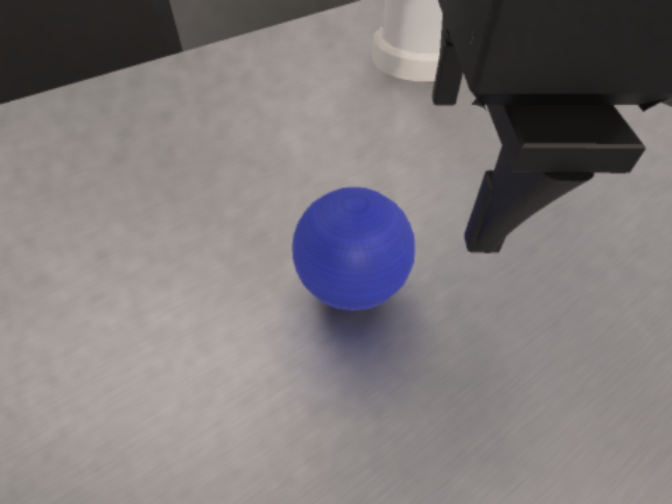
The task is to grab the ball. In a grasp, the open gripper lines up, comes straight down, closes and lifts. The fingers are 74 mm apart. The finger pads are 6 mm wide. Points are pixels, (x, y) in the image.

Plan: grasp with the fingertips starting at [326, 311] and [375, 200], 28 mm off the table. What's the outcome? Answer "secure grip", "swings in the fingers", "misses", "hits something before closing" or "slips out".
secure grip
